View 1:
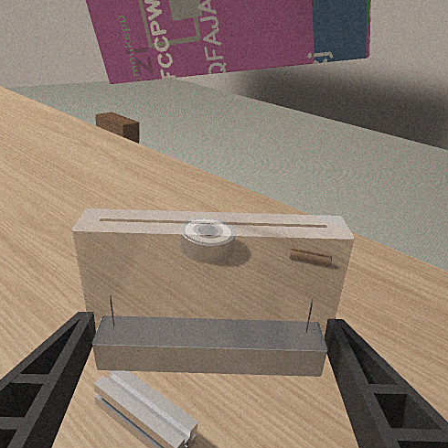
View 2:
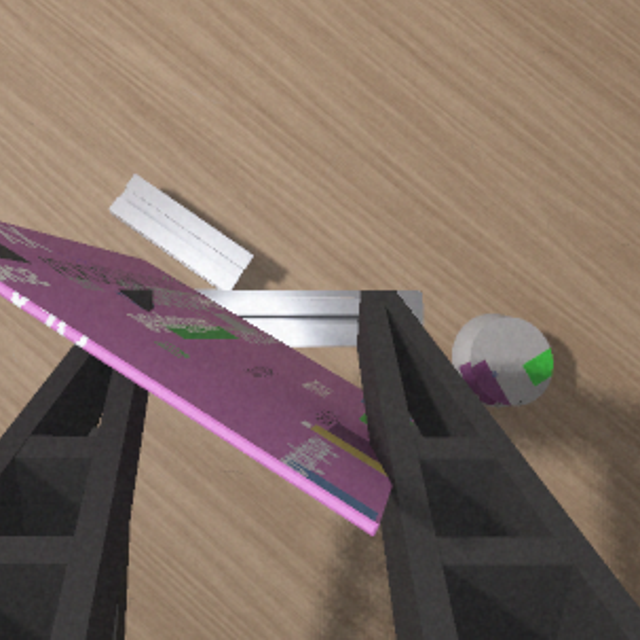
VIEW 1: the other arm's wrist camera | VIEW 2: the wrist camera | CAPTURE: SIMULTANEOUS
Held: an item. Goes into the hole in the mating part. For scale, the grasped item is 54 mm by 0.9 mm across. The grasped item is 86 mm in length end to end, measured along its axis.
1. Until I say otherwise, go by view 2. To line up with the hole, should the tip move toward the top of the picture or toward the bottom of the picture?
Up
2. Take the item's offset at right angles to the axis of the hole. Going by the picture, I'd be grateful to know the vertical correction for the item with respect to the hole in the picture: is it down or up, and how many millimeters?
Up, 4.3 mm
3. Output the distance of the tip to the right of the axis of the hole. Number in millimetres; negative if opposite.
-0.4
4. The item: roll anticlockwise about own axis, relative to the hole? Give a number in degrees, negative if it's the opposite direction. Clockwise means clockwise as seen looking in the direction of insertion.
-29.3
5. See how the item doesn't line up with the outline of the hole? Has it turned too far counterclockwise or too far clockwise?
clockwise
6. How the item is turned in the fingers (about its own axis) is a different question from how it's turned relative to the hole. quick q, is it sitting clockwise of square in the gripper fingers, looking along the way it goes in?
yes
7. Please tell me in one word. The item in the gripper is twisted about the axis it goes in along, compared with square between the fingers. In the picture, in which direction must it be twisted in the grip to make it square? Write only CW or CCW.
CCW
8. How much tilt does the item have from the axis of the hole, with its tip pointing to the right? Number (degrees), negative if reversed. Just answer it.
11.4
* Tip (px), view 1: [215, 73]
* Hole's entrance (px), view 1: [213, 223]
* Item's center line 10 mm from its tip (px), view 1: [205, 12]
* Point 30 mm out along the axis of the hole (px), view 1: [217, 92]
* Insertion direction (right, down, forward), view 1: [-0.03, 0.87, 0.49]
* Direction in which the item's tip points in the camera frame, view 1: [0.17, 0.86, 0.48]
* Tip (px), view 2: [270, 338]
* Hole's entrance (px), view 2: [270, 317]
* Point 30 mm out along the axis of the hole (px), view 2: [273, 313]
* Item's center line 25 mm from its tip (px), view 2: [239, 338]
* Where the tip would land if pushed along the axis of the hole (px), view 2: [268, 338]
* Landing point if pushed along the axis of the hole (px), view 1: [211, 231]
